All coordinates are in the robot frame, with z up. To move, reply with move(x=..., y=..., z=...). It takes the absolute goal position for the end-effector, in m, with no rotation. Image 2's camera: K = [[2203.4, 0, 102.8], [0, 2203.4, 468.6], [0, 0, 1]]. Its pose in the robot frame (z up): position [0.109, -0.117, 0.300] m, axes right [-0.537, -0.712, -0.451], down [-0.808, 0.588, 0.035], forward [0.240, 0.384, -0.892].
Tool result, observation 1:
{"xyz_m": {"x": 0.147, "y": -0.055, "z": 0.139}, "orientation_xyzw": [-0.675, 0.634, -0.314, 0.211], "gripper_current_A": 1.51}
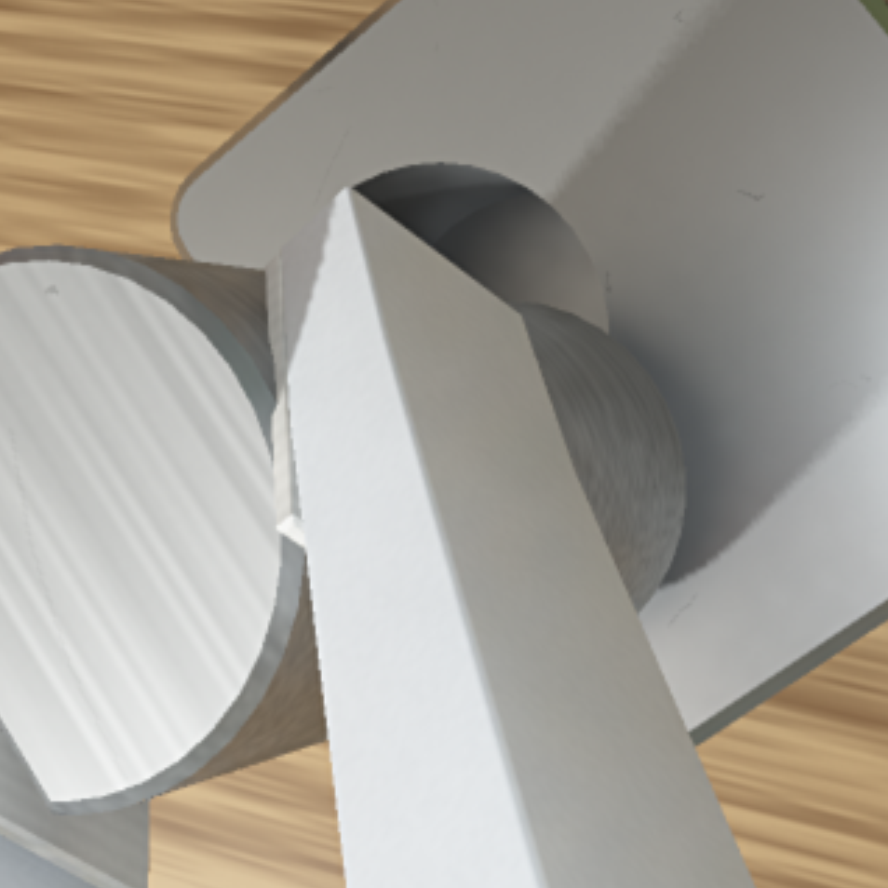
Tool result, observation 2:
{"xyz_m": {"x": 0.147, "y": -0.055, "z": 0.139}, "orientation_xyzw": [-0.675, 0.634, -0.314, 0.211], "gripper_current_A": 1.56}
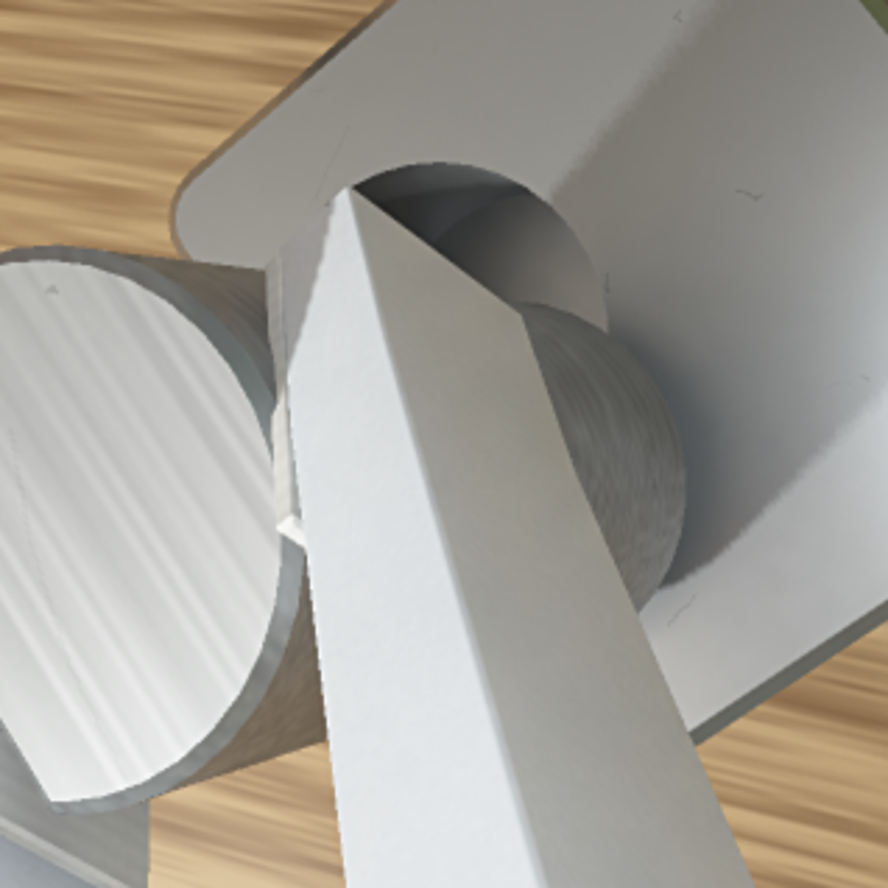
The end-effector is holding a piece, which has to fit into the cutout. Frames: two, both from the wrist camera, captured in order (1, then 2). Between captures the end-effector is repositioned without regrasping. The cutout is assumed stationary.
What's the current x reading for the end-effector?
0.147 m

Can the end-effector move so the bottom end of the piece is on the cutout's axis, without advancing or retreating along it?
move(x=0.167, y=-0.055, z=0.139)

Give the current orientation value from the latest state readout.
[-0.675, 0.634, -0.314, 0.211]
